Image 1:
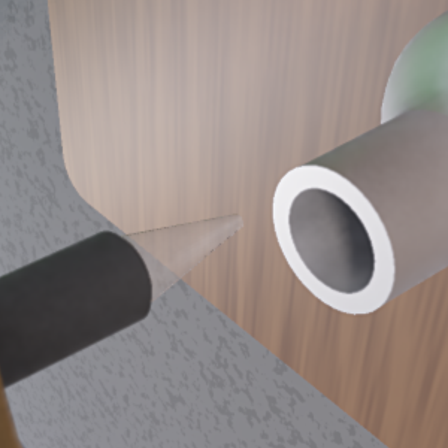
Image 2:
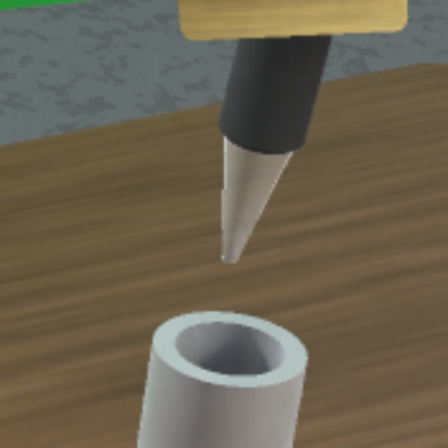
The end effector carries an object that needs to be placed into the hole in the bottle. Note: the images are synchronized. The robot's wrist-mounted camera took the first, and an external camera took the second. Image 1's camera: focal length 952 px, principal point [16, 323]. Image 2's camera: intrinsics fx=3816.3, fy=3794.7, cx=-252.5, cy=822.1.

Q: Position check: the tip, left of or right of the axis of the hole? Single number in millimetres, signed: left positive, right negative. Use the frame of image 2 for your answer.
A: 2.2

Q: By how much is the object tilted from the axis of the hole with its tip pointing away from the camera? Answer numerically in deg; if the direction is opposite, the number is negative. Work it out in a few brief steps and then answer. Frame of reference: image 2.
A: Tip at [228, 260]
30 mm back along its center line: [276, 71]
If it were straight, that would be at [259, 71]
The difference has a component of 2.8 px away from the camera
At about 2.9 px/mm, that's 2.8 / 2.9 = 1.0 mm
Its back end leans asin(1.0 / 30) = 2° that way, so its tip points toward the camera
Answer: -2

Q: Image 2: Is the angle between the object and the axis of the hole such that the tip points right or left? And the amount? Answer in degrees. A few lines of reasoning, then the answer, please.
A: Tip at [228, 260]
30 mm back along its center line: [276, 71]
If it were straight, that would be at [259, 71]
The difference has a component of 17.4 px right
At about 7.11 px/mm, that's 17.4 / 7.11 = 2.4 mm
Its back end leans asin(2.4 / 30) = 5° that way, so its tip points left
Answer: Left, 5°

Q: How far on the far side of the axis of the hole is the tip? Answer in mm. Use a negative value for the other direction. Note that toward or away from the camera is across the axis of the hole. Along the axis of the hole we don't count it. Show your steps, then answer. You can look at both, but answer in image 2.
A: Image 2: tip at [228, 260], hole at [230, 348]
Image 1: tip at [238, 220], hole at [329, 241]
Let g be the gap along the axis, d the offset away from image 2's camera, and s the offset to the right in image 2
s ≈ -2.2 mm
In image 2 it looks 12.7 mm out along the axis: 0.88 g + 0.47 d = 12.7
In image 1 it looks -8.7 mm across the axis (down is positive): -1.0 d + 0.03 s = -8.7
Solving: g = 9.8 mm, d = 8.6 mm
Answer: 8.6
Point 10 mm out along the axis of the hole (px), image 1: [275, 271]
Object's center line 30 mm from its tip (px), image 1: [62, 303]
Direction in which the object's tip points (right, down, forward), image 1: [0.84, -0.39, 0.38]
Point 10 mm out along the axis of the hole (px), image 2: [240, 287]
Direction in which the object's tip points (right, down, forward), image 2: [-0.15, 0.81, 0.56]
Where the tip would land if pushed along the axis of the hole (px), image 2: [219, 319]
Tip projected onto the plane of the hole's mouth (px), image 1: [291, 192]

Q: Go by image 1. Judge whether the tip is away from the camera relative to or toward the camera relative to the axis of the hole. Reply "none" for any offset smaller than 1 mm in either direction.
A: Away
